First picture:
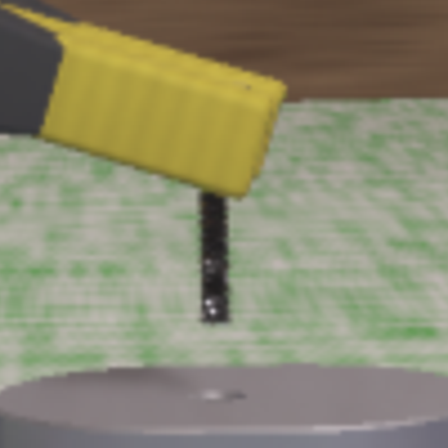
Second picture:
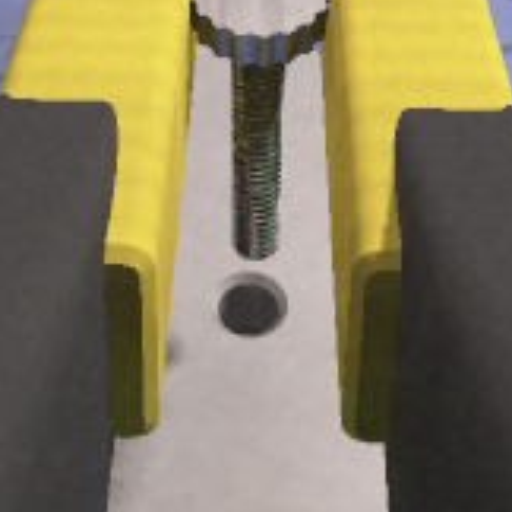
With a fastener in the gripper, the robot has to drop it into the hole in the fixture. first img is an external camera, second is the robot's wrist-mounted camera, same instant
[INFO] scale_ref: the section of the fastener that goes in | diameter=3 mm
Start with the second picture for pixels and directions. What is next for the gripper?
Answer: It's lined up and straight, so push it straight in.
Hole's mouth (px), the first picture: (217, 396)
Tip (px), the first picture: (215, 323)
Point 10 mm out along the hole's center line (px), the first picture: (214, 286)
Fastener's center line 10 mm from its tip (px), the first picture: (213, 213)
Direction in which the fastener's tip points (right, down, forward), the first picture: [0.03, 1.00, 0.08]
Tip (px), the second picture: (255, 242)
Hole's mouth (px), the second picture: (248, 304)
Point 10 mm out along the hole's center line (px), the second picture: (250, 209)
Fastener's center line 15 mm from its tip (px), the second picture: (258, 74)
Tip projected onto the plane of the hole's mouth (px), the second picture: (253, 304)
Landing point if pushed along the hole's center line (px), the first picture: (217, 396)
